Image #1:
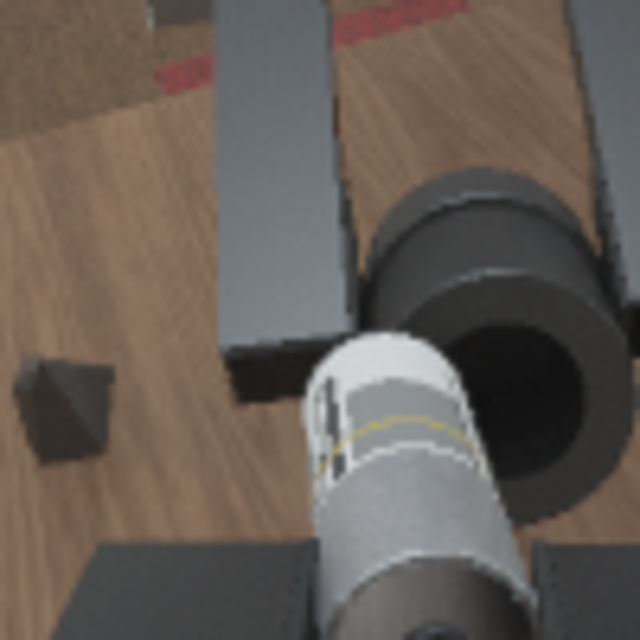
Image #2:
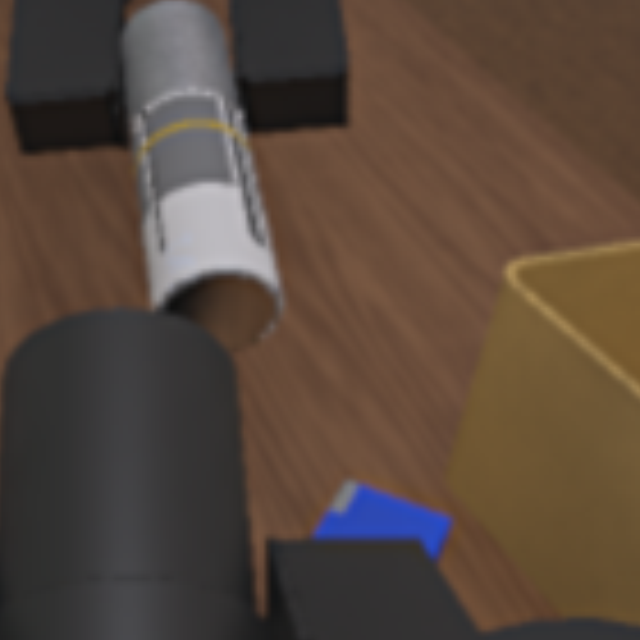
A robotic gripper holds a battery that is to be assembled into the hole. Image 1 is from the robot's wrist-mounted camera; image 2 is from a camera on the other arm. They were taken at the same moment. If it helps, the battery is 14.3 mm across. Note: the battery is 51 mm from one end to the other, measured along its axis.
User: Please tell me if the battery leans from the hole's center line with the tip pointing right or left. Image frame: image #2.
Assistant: right
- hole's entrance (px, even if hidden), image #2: (120, 383)
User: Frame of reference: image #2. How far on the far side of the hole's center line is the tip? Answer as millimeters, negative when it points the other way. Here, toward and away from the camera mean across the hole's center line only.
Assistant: -2.3
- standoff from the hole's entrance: 7.1 mm
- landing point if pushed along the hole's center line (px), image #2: (223, 365)
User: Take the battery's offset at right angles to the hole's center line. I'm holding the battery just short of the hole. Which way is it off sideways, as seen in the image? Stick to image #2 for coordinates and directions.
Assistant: Right.
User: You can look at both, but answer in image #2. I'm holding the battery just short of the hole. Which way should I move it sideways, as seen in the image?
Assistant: Left.
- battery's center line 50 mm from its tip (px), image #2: (172, 44)
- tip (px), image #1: (384, 409)
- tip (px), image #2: (219, 315)
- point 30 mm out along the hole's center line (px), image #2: (117, 191)
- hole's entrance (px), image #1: (504, 402)
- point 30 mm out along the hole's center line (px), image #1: (527, 513)
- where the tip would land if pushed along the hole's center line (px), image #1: (384, 386)
